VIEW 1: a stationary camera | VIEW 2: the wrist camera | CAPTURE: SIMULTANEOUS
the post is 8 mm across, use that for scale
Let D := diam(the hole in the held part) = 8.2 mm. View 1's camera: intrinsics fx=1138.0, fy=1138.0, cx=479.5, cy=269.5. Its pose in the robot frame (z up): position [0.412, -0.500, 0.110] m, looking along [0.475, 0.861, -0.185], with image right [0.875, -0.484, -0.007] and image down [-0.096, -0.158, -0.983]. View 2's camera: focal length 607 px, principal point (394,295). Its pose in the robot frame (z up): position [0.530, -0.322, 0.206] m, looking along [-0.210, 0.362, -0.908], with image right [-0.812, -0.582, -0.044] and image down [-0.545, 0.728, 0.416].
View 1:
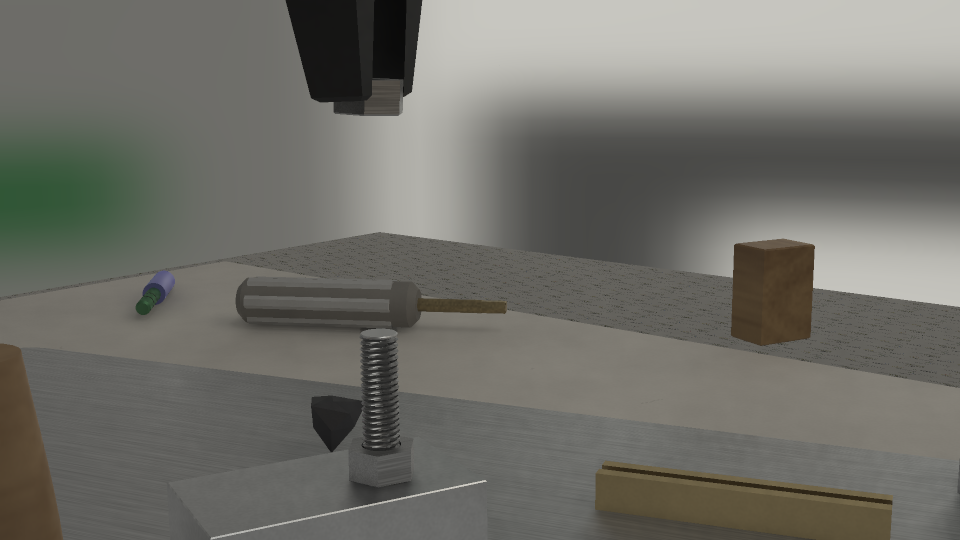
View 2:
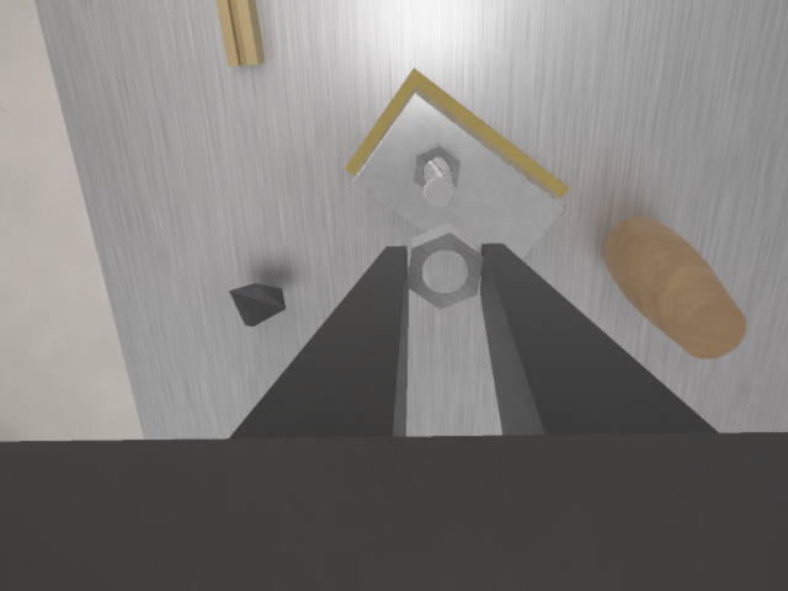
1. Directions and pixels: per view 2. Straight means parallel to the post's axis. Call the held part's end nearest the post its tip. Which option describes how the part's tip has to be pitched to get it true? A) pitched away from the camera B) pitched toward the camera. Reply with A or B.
B
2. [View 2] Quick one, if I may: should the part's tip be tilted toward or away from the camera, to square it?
Toward
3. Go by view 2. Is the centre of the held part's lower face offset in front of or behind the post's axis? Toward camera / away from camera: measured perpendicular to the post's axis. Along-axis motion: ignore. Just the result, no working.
Behind
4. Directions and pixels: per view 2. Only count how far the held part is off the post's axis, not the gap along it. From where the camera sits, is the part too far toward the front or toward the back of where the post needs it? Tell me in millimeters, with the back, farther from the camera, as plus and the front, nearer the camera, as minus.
+1 mm
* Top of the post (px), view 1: (378,332)
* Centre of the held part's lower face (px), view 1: (368,113)
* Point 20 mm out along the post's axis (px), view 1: (376,235)
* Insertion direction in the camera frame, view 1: [0.01, 0.98, 0.18]
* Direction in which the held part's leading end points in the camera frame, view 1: [-0.03, 0.98, 0.20]
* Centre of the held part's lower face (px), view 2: (443,259)
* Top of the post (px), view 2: (438,192)
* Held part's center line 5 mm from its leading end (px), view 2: (444,268)
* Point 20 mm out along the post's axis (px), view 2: (440,216)
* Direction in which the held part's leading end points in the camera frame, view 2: [0.05, -0.38, 0.92]
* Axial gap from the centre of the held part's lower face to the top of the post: 44 mm
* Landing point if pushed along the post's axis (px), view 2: (438,197)
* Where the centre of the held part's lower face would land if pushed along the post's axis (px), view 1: (374,332)
